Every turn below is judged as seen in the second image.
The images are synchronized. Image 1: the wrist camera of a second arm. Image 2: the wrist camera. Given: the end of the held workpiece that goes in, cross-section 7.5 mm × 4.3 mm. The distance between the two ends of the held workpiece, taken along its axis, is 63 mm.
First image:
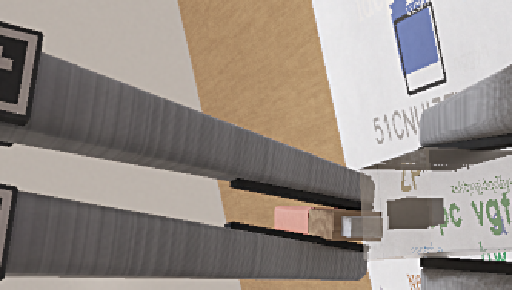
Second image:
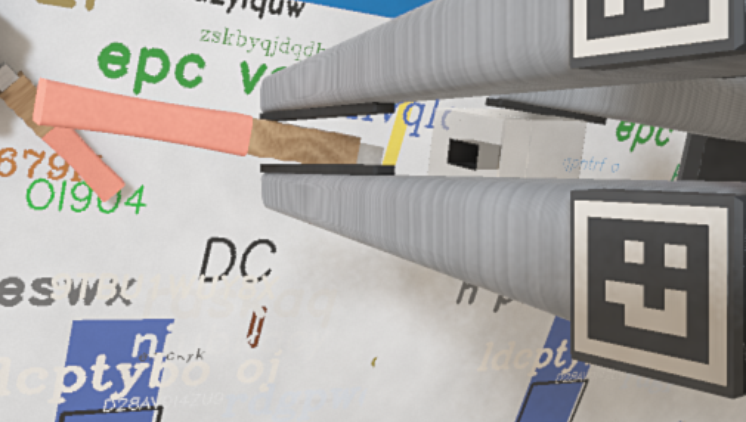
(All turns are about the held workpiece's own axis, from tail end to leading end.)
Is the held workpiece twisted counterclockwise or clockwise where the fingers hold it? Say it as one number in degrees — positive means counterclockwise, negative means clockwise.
-7

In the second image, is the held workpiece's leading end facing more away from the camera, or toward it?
away
